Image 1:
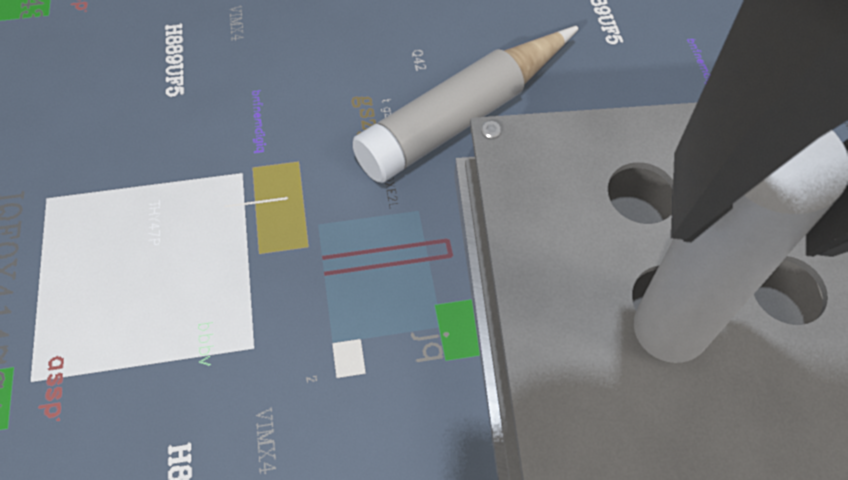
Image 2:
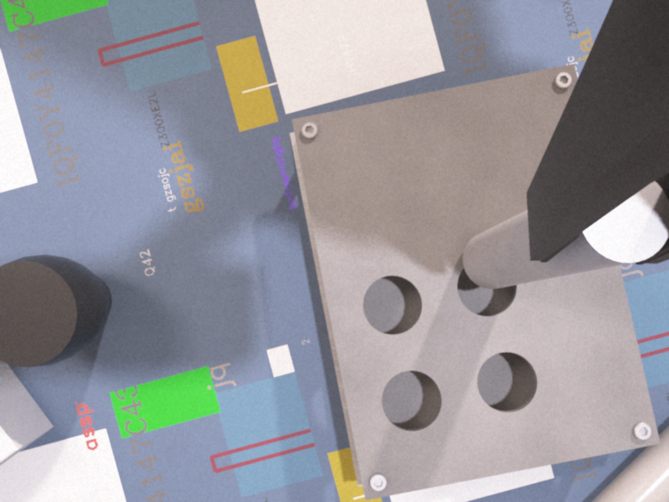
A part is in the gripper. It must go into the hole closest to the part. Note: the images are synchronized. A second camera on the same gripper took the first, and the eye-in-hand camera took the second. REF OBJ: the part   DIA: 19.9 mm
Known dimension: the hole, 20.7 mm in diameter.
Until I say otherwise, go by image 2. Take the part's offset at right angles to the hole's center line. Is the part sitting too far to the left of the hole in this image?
No
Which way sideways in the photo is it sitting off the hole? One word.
right
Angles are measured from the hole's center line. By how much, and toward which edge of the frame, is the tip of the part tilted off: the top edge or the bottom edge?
3° toward the bottom edge
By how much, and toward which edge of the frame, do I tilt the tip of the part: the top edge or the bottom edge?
3° toward the top edge
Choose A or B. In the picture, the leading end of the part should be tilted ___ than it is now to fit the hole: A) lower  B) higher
B
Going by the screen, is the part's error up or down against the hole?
The error is up on the screen.
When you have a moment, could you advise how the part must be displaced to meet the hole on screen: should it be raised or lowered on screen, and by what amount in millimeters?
Lowered, 9.1 mm
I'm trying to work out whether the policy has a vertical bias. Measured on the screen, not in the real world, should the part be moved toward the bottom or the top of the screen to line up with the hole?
Bottom
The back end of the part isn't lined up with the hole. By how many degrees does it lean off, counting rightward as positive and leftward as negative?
+5°
